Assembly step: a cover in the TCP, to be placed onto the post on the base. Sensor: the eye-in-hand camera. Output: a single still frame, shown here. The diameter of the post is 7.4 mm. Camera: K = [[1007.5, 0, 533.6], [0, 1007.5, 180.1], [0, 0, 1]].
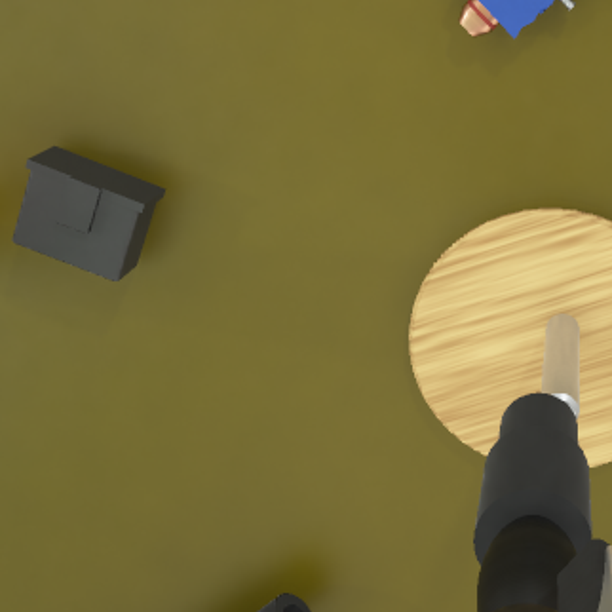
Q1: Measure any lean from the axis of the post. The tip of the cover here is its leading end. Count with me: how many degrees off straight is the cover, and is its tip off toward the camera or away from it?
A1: 3 degrees, away from the camera.
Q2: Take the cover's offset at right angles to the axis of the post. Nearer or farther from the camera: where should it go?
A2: farther
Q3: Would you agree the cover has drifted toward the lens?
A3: Yes
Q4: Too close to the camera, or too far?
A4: Too close.
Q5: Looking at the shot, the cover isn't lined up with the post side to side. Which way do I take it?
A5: Right
